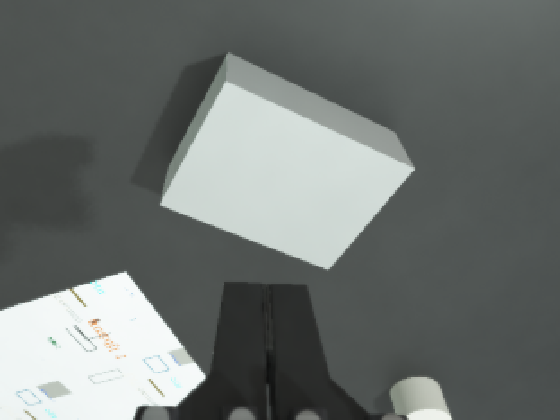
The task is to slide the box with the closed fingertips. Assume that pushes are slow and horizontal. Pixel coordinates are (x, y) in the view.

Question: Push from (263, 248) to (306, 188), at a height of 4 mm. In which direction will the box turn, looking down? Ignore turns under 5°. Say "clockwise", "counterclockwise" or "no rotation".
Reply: counterclockwise
